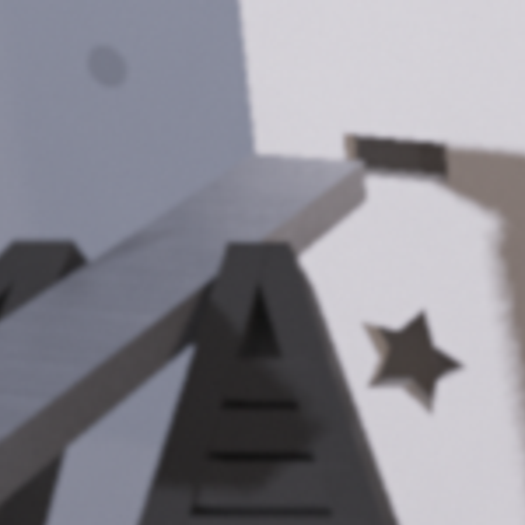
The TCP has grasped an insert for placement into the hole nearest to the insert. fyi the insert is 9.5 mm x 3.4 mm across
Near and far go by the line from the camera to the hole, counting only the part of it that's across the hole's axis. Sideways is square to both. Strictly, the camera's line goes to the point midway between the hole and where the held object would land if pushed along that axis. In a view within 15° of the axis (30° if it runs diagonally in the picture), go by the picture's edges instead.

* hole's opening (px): (395, 158)
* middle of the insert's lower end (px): (311, 176)
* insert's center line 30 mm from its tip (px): (95, 335)
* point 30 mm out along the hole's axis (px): (207, 278)
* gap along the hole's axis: 0.0144 m
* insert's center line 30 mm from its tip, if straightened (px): (76, 317)
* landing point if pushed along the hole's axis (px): (392, 127)
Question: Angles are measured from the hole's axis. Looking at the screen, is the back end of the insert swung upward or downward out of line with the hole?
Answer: downward
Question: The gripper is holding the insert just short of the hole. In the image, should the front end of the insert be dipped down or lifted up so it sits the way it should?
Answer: down
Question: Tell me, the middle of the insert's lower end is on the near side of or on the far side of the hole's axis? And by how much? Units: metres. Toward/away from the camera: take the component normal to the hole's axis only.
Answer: near side, 0.0016 m
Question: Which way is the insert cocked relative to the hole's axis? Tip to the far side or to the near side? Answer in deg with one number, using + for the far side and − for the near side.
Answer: 1
